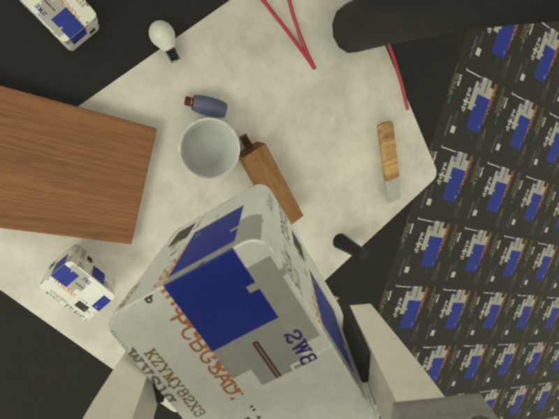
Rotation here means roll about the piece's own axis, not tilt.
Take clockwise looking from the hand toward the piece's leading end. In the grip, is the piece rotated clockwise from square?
No
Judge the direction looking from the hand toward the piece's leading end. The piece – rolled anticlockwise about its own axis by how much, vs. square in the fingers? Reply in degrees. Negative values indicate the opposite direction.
27.5
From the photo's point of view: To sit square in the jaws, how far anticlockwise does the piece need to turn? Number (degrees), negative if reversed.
-27.5
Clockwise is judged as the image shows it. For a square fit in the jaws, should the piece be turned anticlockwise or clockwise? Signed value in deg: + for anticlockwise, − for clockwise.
-27.5
